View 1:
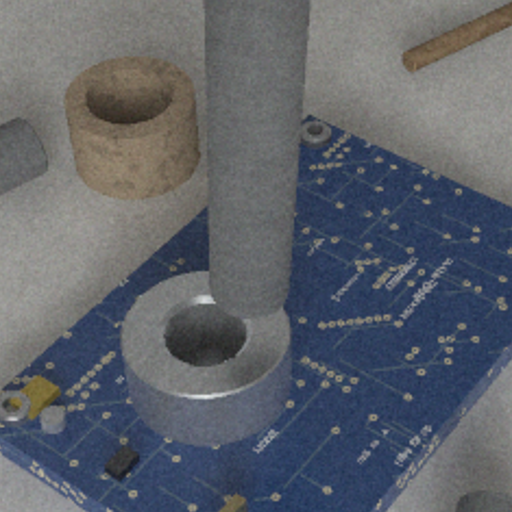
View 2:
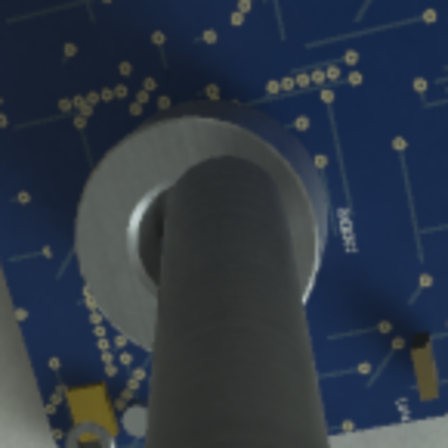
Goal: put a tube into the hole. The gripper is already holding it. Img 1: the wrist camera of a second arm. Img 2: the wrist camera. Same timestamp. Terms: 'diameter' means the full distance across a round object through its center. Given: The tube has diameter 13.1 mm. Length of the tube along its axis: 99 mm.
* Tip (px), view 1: (249, 286)

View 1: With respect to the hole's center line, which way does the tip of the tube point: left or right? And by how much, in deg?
Left, 2°
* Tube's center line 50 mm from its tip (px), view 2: (234, 404)
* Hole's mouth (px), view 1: (205, 330)

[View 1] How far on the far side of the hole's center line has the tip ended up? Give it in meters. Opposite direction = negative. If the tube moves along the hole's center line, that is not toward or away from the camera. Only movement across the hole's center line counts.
-0.0009
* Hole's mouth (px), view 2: (195, 245)
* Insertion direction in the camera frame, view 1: [0.03, 0.64, 0.76]

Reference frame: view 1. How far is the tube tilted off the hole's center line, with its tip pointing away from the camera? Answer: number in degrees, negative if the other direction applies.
9

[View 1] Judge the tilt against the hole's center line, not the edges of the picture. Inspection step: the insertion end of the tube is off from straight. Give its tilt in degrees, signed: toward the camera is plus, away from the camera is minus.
-9°
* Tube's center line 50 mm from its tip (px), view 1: (255, 74)
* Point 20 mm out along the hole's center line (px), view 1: (197, 248)
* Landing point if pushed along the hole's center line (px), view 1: (251, 330)
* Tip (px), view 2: (225, 216)
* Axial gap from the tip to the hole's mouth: 0.0113 m
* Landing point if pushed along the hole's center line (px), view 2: (239, 194)
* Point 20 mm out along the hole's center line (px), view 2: (163, 291)
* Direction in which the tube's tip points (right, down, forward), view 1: [-0.02, 0.51, 0.86]

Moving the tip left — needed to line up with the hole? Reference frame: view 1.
Yes

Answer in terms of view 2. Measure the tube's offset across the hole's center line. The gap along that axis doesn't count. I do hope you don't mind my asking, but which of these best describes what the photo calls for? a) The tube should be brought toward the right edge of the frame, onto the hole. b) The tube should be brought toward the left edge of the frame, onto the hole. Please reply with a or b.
b

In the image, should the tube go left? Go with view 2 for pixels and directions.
Yes

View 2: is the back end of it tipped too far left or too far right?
right
